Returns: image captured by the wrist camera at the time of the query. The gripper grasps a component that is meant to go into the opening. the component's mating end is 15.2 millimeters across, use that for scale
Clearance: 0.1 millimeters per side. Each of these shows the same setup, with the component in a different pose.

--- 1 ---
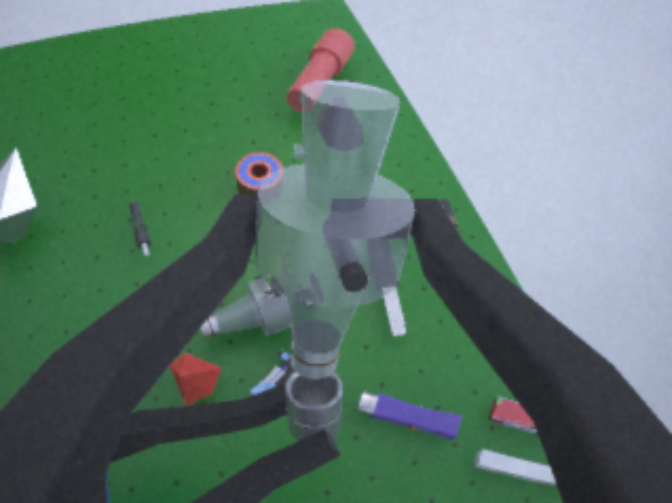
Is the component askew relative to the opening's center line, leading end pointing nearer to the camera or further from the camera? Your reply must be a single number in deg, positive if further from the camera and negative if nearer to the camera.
-2
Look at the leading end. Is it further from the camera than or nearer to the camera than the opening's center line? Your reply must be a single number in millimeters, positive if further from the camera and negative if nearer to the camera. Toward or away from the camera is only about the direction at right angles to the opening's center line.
+2.1
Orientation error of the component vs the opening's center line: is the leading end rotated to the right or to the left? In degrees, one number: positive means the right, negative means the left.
-6
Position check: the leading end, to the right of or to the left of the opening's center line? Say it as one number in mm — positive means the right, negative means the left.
0.0
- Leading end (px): (313, 363)

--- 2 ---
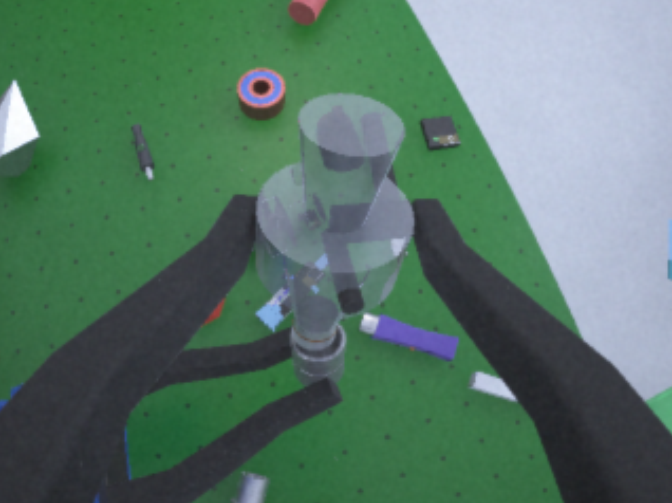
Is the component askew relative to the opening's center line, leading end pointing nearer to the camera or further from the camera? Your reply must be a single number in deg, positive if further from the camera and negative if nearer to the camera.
+2
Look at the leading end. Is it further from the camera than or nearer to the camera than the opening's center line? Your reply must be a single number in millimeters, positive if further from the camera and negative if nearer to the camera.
+1.3
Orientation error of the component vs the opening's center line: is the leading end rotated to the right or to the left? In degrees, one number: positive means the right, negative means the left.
-6
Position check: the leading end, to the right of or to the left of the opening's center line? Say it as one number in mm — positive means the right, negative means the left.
-1.5
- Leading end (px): (313, 332)

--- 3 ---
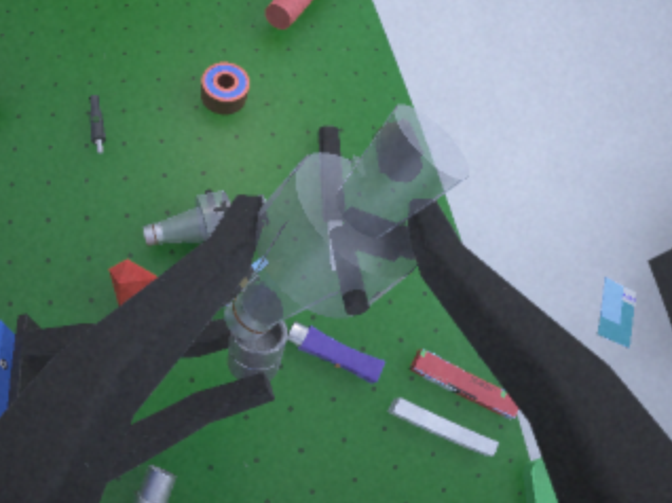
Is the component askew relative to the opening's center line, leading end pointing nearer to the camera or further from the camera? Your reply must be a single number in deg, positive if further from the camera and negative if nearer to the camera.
0
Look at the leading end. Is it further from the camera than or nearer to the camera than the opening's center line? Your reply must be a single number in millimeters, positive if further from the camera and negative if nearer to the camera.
+0.2
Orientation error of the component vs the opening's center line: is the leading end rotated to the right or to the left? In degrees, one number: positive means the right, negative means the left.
-24
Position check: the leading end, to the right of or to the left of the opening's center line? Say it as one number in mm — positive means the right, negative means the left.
-5.6
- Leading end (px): (244, 321)

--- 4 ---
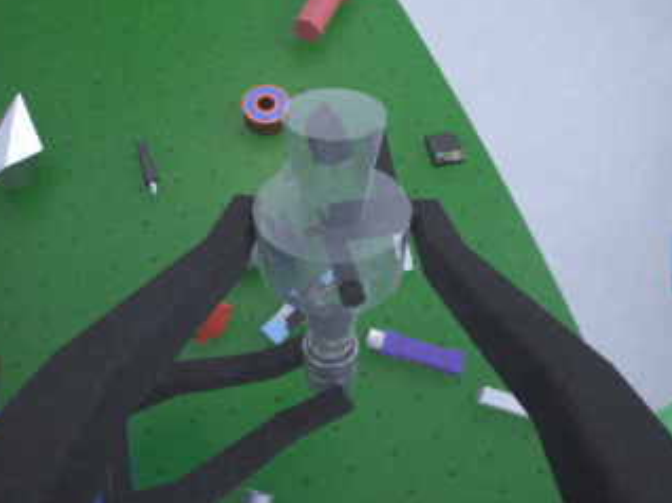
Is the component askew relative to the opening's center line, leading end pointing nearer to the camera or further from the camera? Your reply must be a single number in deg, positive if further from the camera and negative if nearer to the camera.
0
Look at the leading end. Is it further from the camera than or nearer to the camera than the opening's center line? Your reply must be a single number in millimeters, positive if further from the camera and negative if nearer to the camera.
0.0
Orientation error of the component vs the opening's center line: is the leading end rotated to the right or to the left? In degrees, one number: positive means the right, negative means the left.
0
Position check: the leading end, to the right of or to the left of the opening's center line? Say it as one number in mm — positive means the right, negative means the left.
0.0
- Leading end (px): (330, 342)

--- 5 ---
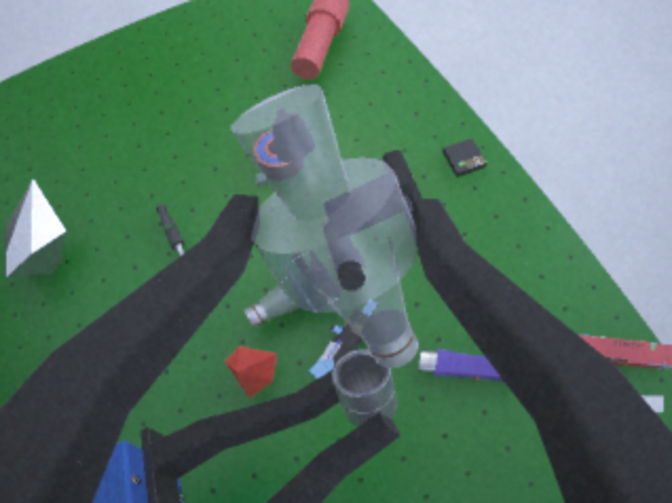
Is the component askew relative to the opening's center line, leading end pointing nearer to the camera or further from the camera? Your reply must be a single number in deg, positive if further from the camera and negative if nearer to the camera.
-6
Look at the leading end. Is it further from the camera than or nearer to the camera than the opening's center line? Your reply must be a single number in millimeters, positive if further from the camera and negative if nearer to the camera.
+3.3
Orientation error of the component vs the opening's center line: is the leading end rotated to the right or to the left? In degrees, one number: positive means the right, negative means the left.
+11
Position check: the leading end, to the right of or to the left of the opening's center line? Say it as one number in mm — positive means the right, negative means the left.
+12.9
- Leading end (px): (396, 351)

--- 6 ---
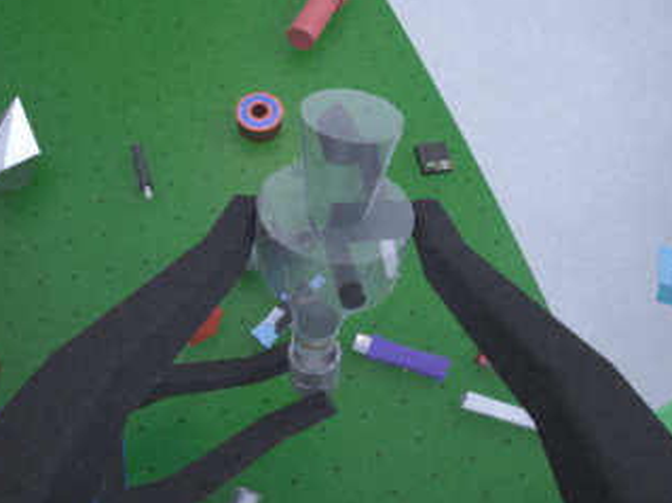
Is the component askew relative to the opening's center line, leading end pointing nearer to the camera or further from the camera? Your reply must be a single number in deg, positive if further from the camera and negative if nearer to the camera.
0
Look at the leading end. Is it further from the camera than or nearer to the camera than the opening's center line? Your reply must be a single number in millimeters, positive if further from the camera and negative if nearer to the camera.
-3.2
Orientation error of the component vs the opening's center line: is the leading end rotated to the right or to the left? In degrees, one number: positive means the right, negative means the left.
-5
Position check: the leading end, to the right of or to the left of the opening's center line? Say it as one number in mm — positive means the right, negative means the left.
-0.5
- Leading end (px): (313, 341)

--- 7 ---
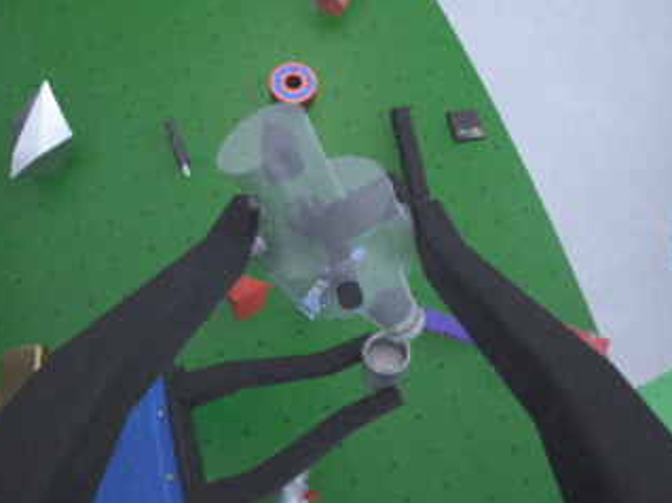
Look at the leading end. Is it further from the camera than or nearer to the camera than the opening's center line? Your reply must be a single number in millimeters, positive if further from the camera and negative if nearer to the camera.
-3.2
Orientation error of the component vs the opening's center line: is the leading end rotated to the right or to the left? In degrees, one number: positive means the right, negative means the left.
+28
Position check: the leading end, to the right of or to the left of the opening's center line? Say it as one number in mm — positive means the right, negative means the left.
+3.9
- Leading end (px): (404, 324)

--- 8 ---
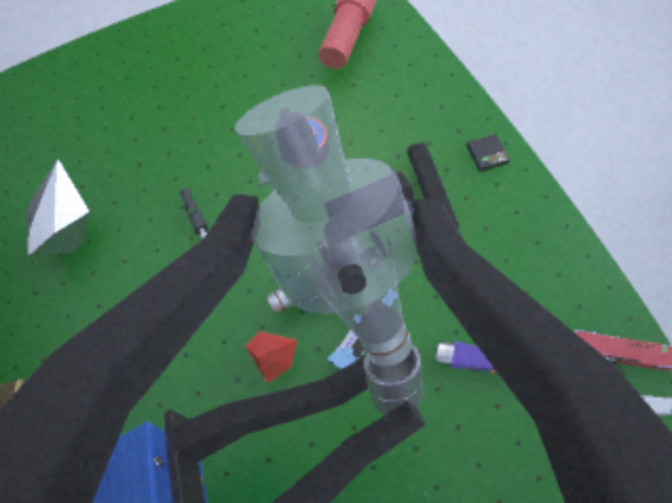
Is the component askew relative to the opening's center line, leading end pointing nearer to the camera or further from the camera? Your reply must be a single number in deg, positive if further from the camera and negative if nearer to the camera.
-4
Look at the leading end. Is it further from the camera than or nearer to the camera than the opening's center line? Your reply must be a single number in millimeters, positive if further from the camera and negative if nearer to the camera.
+1.6
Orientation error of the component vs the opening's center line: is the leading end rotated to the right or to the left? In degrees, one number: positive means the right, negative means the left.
+10
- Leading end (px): (390, 349)
